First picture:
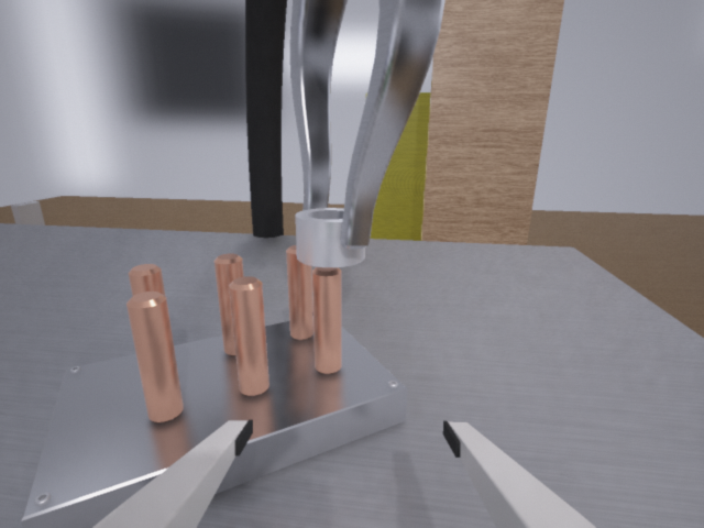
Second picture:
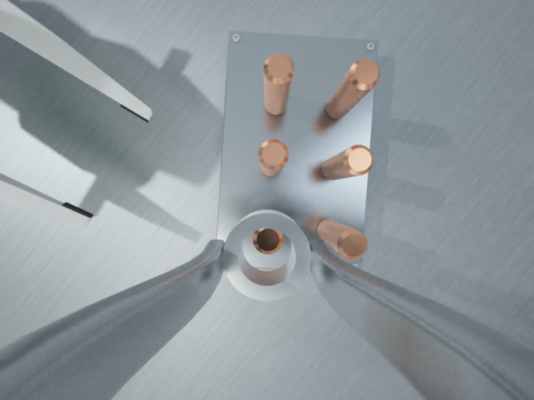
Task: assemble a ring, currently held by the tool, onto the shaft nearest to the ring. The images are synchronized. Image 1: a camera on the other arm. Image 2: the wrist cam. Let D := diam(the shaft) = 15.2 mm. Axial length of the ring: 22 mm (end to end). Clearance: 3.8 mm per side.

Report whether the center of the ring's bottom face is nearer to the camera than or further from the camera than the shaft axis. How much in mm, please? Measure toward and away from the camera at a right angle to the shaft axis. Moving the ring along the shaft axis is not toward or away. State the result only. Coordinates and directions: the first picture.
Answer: 0.7 mm further
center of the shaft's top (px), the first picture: (326, 267)
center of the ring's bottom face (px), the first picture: (331, 256)
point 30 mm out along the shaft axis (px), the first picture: (325, 209)
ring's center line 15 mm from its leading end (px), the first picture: (331, 228)
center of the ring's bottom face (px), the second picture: (267, 246)
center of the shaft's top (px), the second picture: (268, 239)
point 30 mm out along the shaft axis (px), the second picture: (268, 252)
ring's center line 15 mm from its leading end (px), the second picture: (266, 253)
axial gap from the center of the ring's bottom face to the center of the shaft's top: 5.6 mm
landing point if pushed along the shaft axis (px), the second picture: (267, 244)
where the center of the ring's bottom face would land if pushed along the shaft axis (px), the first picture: (331, 267)
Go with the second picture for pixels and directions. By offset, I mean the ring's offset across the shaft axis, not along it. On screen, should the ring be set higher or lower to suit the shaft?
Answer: higher
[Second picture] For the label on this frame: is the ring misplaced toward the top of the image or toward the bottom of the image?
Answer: Bottom
